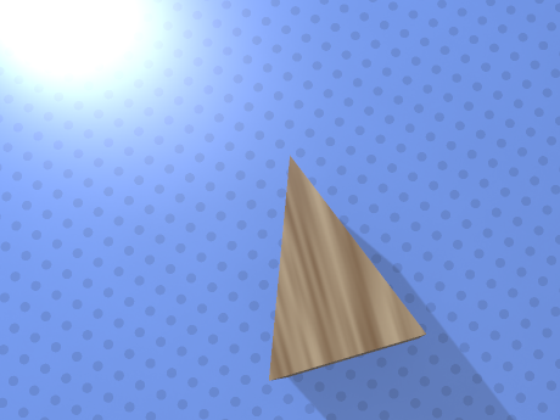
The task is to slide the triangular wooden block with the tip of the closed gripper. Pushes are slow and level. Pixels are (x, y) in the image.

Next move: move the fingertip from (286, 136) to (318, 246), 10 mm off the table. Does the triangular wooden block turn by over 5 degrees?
No
